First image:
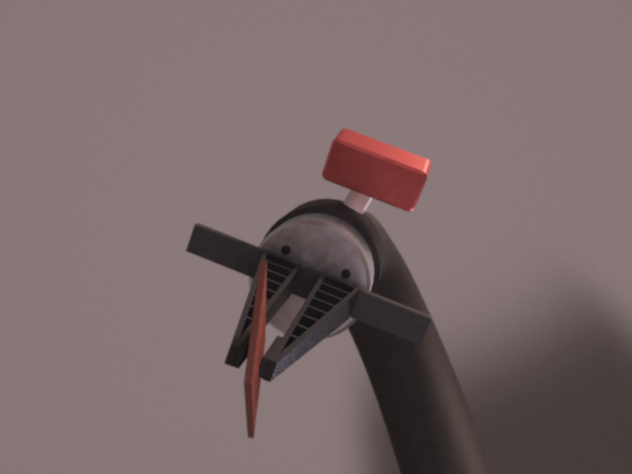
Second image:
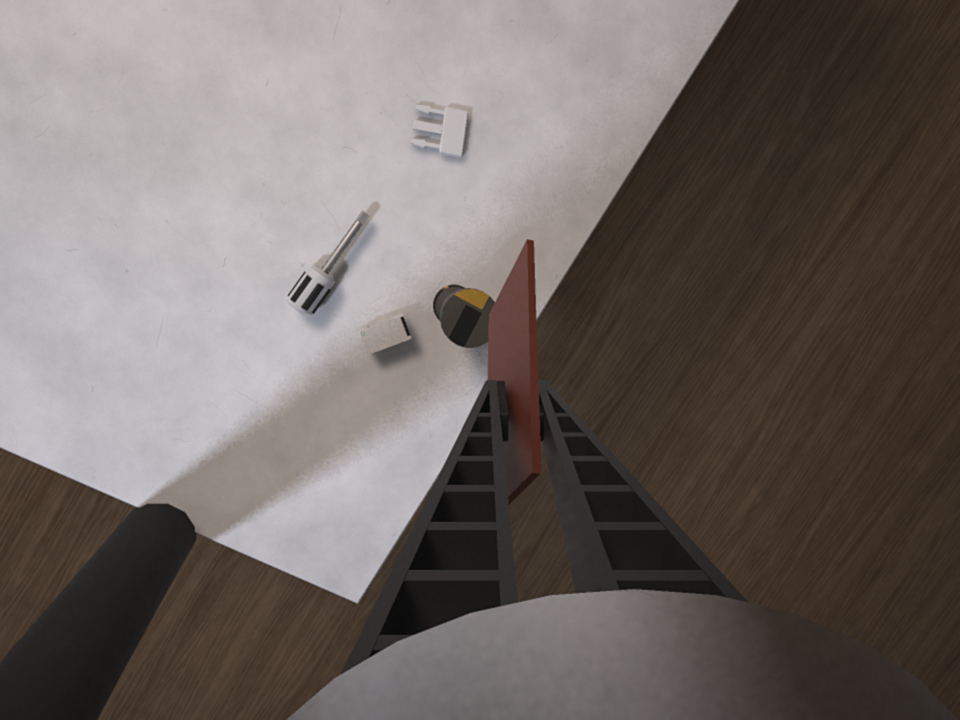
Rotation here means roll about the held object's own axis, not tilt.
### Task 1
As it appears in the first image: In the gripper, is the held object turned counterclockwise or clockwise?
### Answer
counterclockwise
